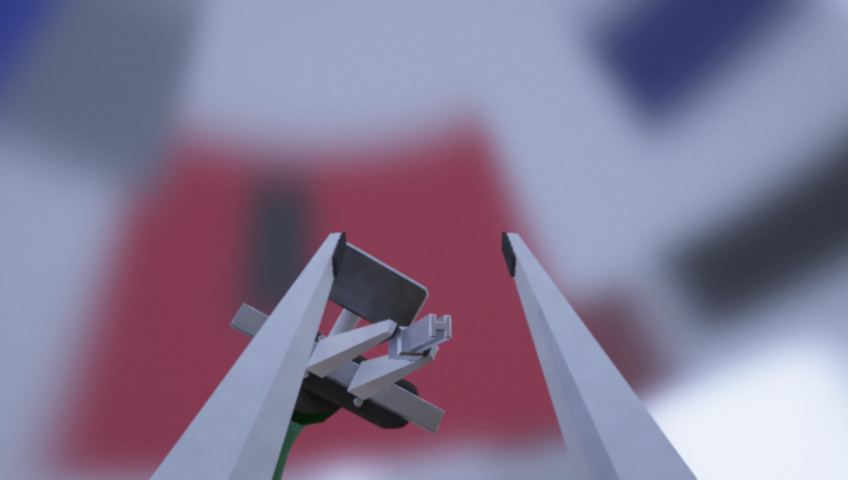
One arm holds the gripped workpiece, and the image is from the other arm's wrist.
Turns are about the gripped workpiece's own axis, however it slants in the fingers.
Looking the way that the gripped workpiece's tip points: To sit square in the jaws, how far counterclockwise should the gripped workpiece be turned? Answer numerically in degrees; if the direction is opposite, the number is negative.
25

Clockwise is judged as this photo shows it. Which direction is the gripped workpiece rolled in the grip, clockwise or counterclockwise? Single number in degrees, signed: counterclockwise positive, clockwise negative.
25

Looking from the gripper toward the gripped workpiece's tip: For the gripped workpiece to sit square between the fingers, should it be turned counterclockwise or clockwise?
counterclockwise

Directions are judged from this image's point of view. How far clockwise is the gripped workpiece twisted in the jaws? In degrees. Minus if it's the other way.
-25
